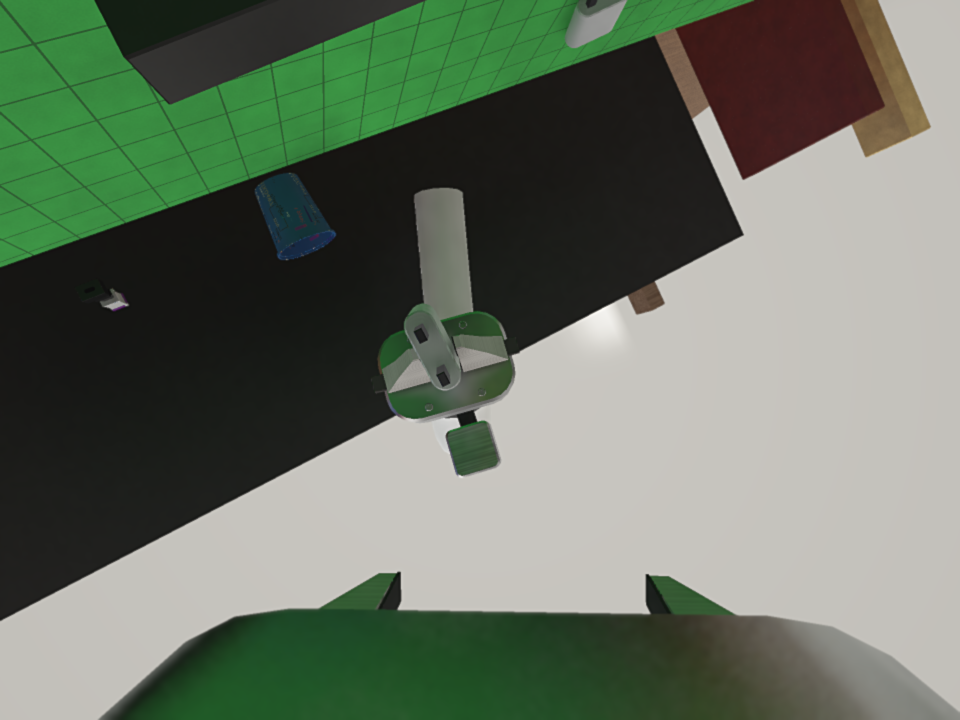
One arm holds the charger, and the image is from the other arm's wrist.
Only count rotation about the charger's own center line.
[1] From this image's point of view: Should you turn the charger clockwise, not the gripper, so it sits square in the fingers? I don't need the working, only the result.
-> yes
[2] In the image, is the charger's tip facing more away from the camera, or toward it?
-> toward
